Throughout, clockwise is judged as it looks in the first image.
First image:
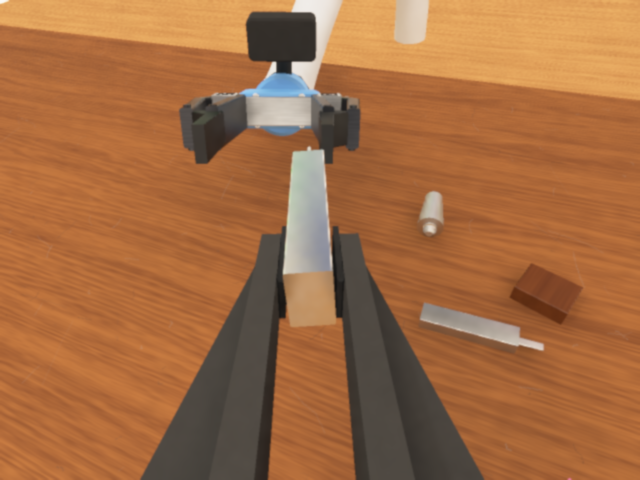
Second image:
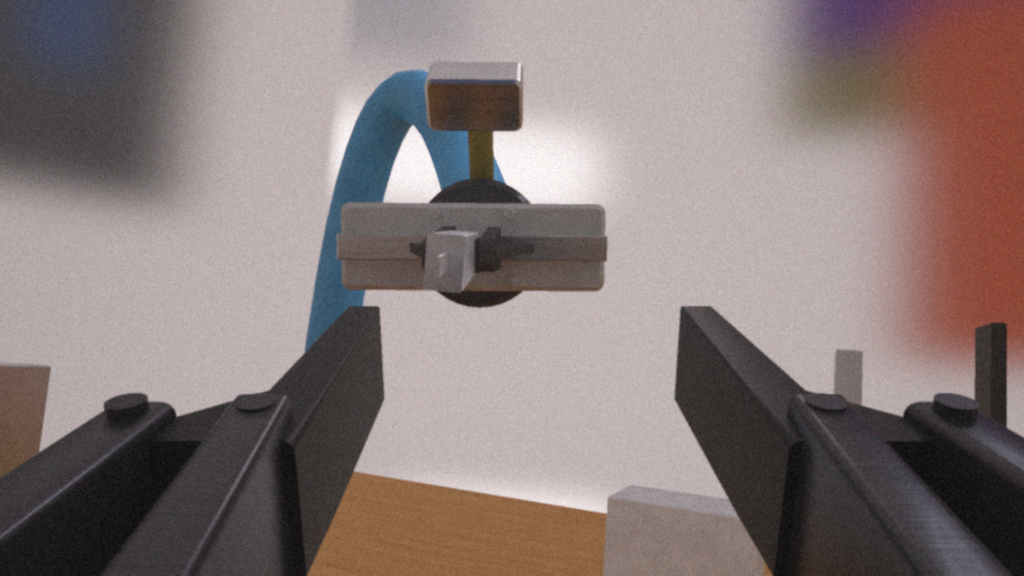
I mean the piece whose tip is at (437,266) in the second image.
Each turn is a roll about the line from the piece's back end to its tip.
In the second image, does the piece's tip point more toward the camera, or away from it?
toward

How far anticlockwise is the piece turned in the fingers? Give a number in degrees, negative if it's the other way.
+4
